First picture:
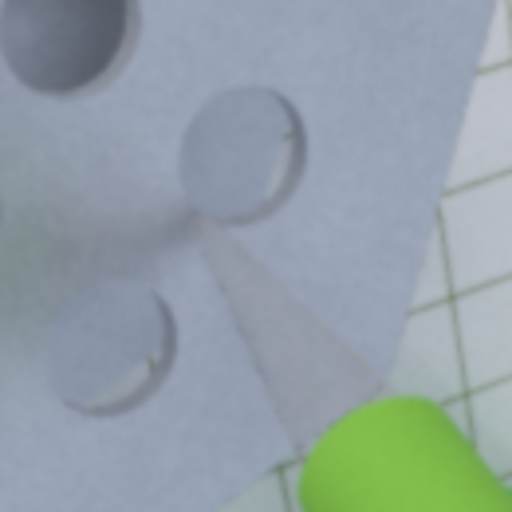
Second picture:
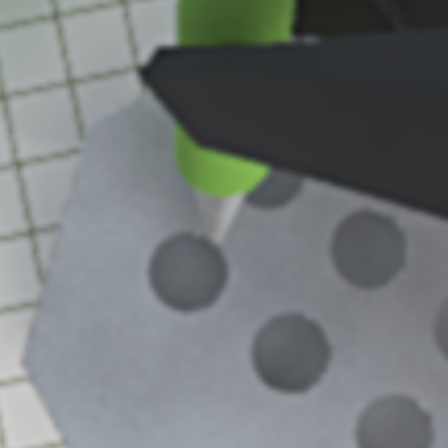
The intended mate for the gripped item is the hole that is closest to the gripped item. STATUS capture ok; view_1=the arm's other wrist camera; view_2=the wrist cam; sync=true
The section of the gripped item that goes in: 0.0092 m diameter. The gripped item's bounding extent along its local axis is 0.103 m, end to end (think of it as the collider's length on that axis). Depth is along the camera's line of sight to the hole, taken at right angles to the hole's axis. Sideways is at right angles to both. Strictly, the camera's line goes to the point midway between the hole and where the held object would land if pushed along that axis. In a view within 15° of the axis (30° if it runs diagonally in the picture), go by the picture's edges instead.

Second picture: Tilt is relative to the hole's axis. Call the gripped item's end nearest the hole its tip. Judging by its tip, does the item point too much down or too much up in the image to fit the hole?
down
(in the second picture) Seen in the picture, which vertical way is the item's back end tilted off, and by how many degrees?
Up, 20°
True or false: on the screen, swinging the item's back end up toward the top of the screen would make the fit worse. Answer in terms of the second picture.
True
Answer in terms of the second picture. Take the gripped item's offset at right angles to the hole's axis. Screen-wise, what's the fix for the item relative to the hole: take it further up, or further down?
Take it further down on the screen.
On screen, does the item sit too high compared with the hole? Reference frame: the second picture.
Yes
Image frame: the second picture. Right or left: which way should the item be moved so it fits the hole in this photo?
left
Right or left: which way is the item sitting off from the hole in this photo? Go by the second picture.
right
